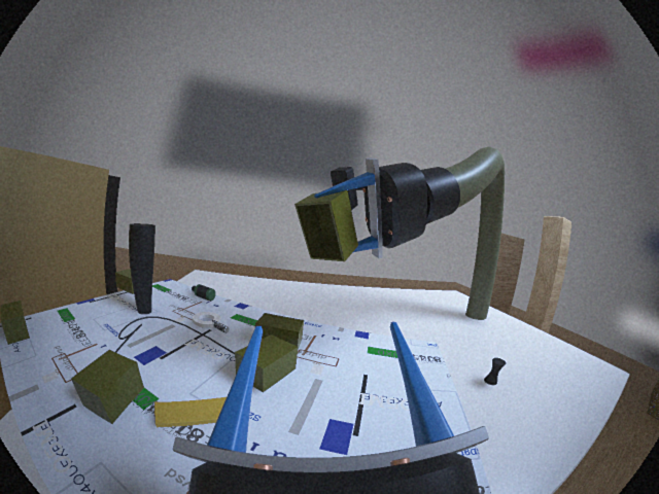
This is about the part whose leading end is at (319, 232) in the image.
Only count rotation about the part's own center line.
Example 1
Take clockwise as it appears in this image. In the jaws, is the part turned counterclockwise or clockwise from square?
Counterclockwise

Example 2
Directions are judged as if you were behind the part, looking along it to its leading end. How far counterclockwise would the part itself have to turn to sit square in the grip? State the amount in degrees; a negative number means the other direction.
+7

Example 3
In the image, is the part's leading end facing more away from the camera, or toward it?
Toward

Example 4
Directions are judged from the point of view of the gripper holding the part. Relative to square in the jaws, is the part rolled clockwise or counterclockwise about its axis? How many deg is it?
Clockwise, 7°
